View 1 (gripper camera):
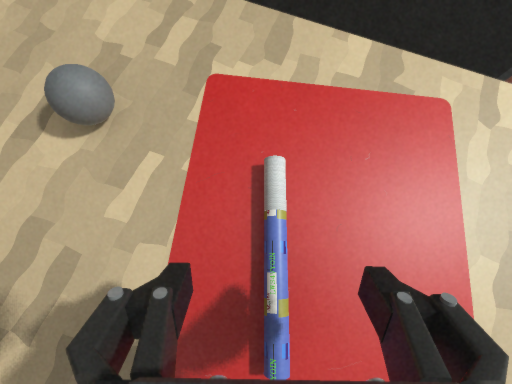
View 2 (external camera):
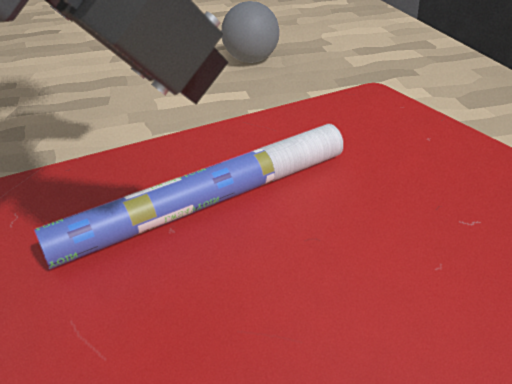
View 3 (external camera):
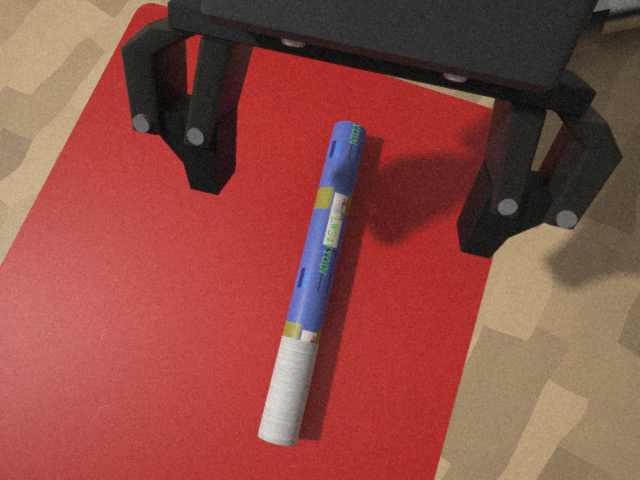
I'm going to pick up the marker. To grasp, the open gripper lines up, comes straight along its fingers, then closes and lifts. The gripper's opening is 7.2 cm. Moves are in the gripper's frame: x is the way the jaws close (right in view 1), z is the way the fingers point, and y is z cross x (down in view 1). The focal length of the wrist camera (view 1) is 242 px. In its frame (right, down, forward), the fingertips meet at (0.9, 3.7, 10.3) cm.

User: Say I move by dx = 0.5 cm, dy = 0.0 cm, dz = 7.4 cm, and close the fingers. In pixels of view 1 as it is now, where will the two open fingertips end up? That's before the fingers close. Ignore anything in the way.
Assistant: (224, 199) and (326, 201)

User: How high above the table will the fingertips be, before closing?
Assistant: 1.3 cm

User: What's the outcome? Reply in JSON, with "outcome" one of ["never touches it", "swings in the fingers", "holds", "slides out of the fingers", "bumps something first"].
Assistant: {"outcome": "holds"}

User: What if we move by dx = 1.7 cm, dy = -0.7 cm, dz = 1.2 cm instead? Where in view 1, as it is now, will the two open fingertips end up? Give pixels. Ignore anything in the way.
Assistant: (233, 246) and (390, 249)

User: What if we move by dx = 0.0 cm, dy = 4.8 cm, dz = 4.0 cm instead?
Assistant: (212, 288) and (322, 290)

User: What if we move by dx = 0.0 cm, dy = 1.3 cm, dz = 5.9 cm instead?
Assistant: (215, 227) and (322, 229)

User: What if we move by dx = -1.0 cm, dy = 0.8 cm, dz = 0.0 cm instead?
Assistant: (170, 291) and (334, 294)
